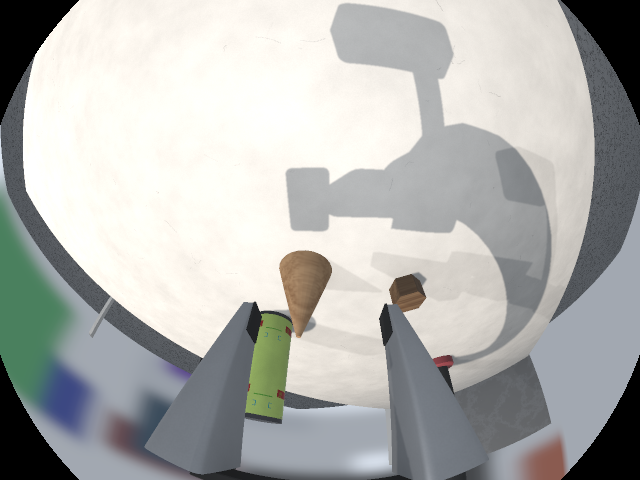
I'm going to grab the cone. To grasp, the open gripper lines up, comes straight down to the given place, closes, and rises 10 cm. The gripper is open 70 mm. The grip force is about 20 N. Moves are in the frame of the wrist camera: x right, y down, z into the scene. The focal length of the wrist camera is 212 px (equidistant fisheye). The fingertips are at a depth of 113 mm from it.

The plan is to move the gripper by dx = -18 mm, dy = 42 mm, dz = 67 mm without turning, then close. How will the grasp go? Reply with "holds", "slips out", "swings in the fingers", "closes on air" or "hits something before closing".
closes on air

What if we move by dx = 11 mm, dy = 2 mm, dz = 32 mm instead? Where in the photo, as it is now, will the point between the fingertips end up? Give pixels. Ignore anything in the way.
(335, 300)

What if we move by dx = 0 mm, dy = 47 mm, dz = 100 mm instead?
(320, 322)

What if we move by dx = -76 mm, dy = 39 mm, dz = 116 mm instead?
(254, 308)

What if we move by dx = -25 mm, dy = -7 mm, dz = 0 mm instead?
(275, 298)

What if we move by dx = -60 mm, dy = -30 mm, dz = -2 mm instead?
(215, 257)

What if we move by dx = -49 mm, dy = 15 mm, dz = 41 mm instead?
(257, 311)

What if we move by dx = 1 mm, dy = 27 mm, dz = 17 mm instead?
(321, 340)
